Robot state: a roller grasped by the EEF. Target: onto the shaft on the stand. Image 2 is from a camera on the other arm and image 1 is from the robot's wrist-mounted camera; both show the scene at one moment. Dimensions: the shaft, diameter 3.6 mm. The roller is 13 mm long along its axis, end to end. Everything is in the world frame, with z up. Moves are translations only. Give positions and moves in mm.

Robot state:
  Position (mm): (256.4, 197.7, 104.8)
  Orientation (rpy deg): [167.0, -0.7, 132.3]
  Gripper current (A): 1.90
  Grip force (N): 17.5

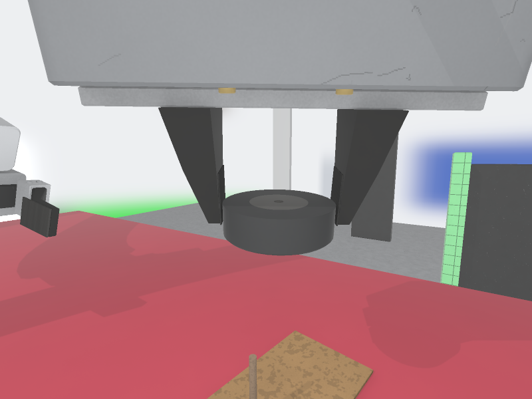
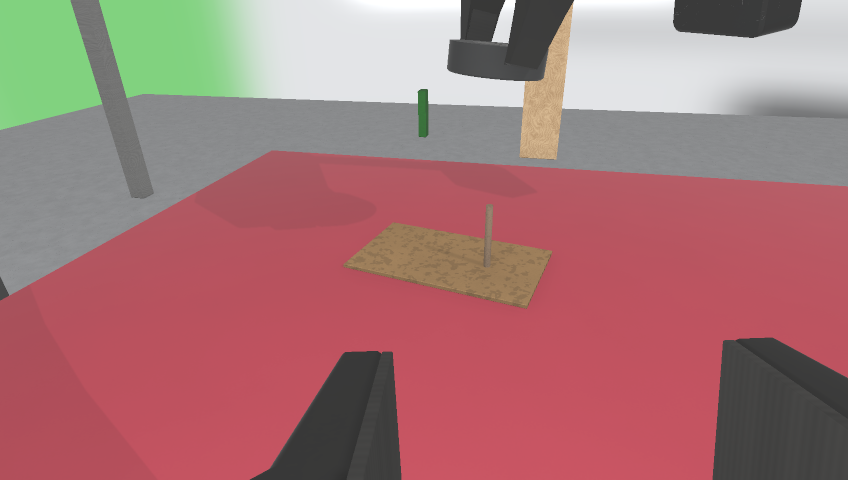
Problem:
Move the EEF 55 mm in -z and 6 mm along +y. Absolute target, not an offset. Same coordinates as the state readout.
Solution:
(256.4, 203.7, 49.8)
